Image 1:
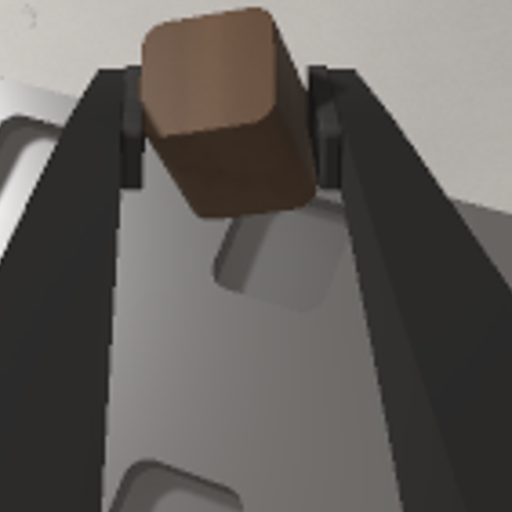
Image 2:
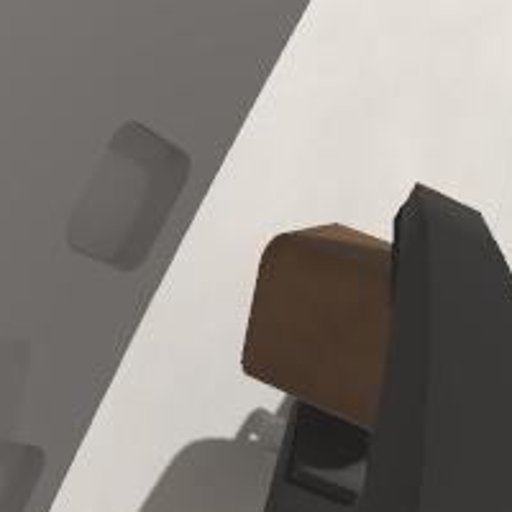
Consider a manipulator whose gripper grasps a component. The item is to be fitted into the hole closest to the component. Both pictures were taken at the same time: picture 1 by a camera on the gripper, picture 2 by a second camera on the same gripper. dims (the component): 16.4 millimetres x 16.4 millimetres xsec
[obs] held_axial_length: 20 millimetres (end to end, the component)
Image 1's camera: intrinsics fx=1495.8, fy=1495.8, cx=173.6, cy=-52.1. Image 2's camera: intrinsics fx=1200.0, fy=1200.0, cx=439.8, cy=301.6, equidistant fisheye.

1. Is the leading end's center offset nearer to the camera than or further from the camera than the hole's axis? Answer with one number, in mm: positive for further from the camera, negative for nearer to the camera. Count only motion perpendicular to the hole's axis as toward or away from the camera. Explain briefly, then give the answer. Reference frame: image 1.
Image 1: leading end at [253, 157], hole at [282, 245]
Image 2: leading end at [292, 297], hole at [130, 199]
Let g be the gap along the axis, d the offset away from image 1's camera, and s the offset to the right in image 1
s ≈ 0.9 mm
In image 1 it looks 11.3 mm out along the axis: 0.45 g + 0.89 d = 11.3
In image 2 it looks 20.8 mm out along the axis: 0.78 g + 0.47 d + 0.42 s = 20.8
Solving: g = 26.7 mm, d = -0.8 mm
So: -0.8
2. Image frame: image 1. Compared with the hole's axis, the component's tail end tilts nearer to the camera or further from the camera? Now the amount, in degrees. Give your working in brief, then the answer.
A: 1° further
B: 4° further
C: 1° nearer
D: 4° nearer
If it were straight, the component would be seen about 30° from end-on
It's seen about 34° from end-on
Its tail end leans 34 - 30 = 4° further from the camera, so its leading end points nearer to the camera
So: B
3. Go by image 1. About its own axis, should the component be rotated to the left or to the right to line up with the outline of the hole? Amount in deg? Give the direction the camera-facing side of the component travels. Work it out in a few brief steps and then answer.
Across its leading end, its midline runs from [191, 166] to [316, 148]
Matched to the hole, that would run from [196, 144] to [312, 171]
So it's rolled about 23° to the right
So: Left, 23°
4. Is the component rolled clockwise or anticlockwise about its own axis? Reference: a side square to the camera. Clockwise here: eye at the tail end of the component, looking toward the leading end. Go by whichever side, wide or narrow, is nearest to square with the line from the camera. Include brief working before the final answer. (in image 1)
Across its leading end, its midline runs from [191, 166] to [316, 148]
Square to the camera, that would run from [195, 188] to [310, 127]
So it's rolled about 23° clockwise
So: Clockwise
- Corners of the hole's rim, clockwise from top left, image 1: [249, 177], [359, 208], [317, 318], [205, 282]
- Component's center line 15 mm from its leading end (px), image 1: [219, 94]
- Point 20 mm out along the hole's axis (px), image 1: [254, 179]
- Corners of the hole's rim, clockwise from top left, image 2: [124, 113], [197, 159], [136, 277], [56, 243]
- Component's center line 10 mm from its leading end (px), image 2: [368, 328]
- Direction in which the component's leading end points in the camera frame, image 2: [-0.86, -0.33, 0.39]
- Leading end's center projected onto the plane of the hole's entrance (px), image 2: [124, 208]
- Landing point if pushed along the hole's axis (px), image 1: [290, 249]
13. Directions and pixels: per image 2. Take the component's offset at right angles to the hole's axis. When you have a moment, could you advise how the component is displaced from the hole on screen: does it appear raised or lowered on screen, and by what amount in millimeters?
Lowered, 1.4 mm
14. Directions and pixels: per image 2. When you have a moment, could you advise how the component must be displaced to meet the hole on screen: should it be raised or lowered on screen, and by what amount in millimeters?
Raised, 1.4 mm
